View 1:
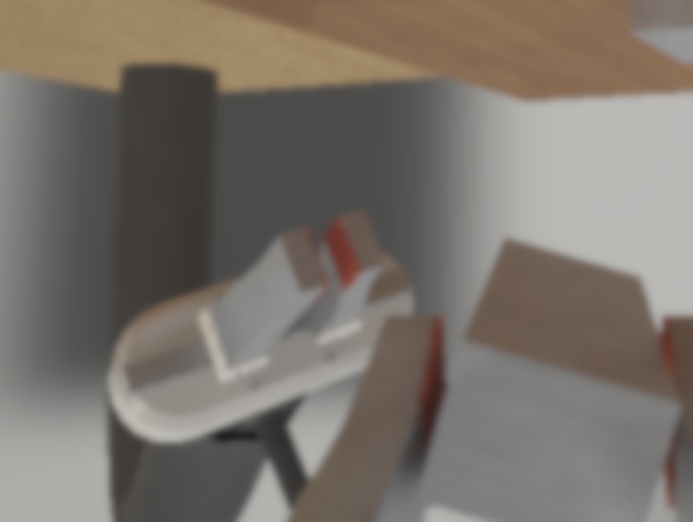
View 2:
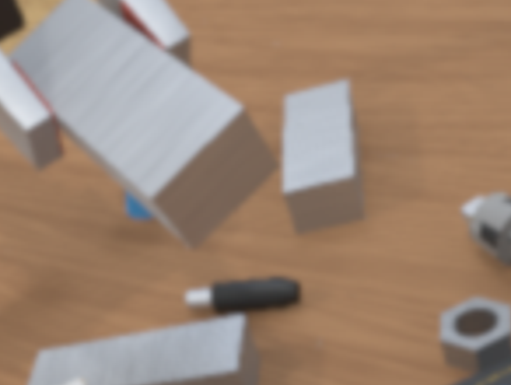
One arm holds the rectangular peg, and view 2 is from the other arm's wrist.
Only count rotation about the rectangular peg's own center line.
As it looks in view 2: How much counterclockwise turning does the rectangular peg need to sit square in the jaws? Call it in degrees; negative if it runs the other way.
-16
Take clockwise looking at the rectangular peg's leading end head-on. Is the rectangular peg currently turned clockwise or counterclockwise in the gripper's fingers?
counterclockwise
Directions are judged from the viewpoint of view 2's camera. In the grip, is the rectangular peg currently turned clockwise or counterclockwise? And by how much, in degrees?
counterclockwise, 16 deg
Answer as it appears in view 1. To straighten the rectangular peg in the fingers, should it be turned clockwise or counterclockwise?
counterclockwise
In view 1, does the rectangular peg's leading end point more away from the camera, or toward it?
away
